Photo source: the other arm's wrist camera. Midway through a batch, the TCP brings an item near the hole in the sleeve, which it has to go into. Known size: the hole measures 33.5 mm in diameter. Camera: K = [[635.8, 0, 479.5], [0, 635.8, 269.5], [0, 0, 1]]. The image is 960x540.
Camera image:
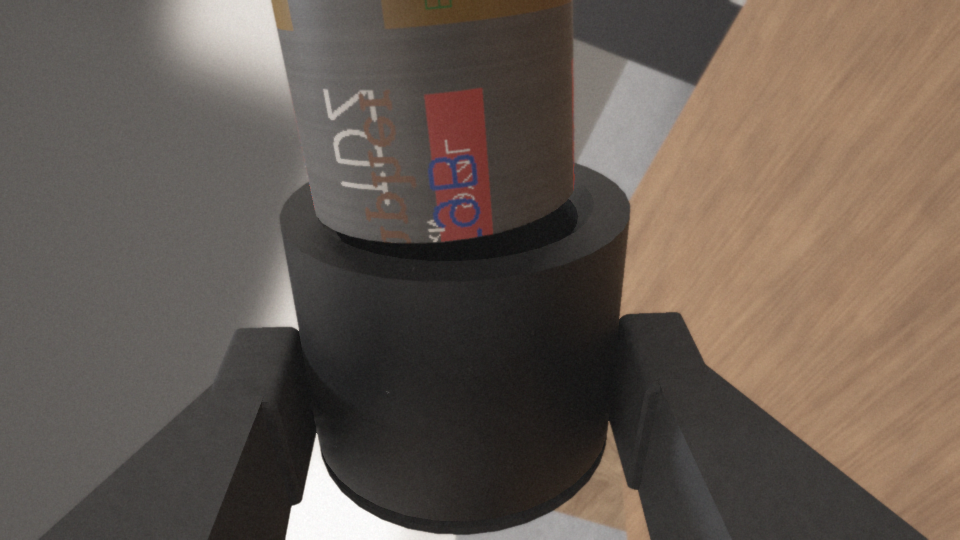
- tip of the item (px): [445, 191]
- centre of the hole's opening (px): [456, 198]
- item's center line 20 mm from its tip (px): [427, 26]
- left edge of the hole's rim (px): [333, 202]
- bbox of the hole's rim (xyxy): [332, 160, 578, 252]
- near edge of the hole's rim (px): [459, 252]
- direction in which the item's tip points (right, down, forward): [0.08, 0.89, 0.45]
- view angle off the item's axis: 70°
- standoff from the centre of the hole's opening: 3 mm
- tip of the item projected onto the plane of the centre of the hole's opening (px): [446, 212]
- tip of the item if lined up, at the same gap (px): [455, 178]

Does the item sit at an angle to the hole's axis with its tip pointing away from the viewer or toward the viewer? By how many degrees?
toward, 1°

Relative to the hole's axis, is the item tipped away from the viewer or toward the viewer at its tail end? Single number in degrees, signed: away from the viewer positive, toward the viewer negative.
1

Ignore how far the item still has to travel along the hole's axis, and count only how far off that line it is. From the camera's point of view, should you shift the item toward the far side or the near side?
The far side

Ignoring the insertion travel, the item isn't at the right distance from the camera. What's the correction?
Move it farther from the camera.

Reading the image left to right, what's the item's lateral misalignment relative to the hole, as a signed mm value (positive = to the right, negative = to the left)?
-1 mm

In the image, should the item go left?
No
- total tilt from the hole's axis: 4°
